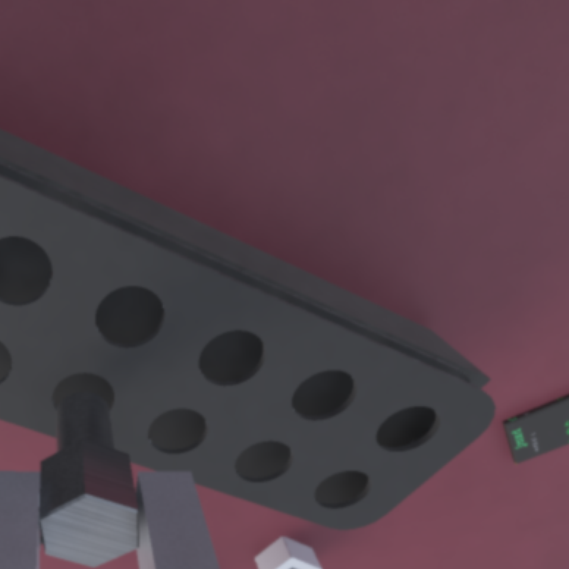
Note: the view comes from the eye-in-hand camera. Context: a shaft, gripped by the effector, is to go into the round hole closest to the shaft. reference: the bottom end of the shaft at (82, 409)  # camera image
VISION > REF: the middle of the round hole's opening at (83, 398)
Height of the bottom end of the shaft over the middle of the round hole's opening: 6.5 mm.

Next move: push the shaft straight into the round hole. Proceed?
Yes. It's lined up and straight, so push it straight in.

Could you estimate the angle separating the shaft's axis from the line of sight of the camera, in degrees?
38°

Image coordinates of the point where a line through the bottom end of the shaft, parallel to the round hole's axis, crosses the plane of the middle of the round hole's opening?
(81, 395)

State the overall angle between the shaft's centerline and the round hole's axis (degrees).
0°
